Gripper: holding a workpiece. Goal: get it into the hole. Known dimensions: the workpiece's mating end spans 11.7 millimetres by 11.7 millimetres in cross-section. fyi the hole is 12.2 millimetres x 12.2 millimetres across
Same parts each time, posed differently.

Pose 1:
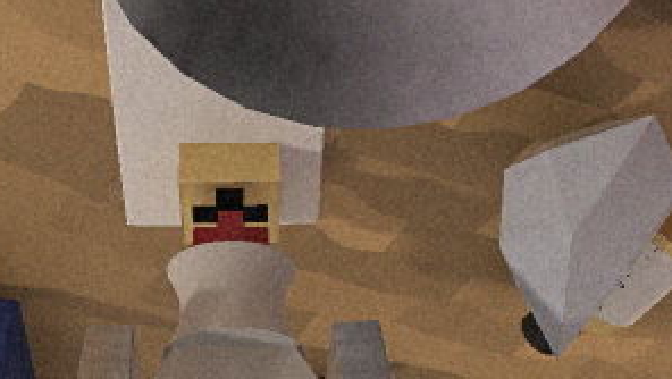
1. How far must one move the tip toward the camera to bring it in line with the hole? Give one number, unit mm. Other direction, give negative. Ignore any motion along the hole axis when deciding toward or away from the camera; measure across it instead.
0.0

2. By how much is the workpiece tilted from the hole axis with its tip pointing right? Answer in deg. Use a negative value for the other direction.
0.0

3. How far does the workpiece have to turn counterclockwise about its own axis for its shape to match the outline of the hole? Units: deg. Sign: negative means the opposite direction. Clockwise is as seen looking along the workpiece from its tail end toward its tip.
0.0

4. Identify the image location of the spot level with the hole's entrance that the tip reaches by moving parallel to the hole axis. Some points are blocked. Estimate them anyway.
(230, 214)

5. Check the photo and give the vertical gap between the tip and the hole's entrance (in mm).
4.5 mm

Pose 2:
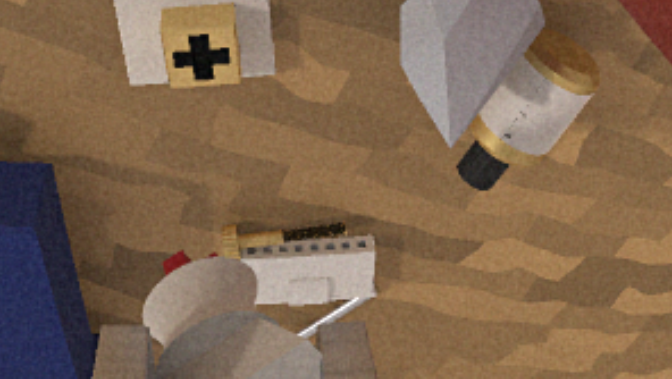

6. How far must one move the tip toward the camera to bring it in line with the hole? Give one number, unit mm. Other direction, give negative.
2.8

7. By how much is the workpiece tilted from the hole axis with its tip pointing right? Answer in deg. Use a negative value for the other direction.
-9.9

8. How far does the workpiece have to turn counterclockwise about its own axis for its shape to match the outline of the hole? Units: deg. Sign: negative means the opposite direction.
-26.1

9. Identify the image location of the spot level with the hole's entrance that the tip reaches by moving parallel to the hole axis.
(198, 68)

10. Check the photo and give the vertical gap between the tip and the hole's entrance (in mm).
59.3 mm

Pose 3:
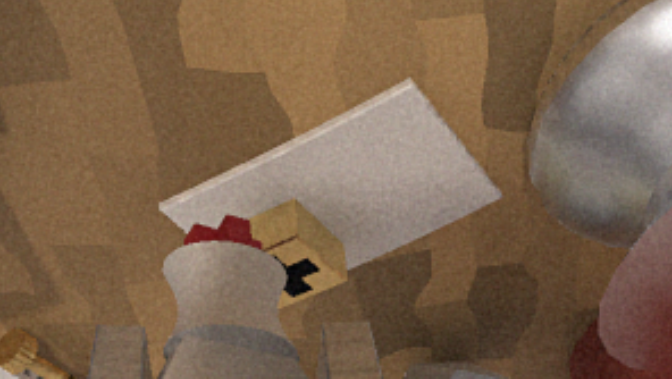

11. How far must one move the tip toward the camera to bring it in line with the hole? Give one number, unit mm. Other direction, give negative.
-12.9

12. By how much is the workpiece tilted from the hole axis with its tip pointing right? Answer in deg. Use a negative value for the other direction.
-3.7

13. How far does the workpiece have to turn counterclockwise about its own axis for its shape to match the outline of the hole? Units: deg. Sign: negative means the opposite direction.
-29.4

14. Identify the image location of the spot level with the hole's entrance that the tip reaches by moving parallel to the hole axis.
(222, 230)

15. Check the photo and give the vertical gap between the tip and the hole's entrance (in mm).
2.0 mm
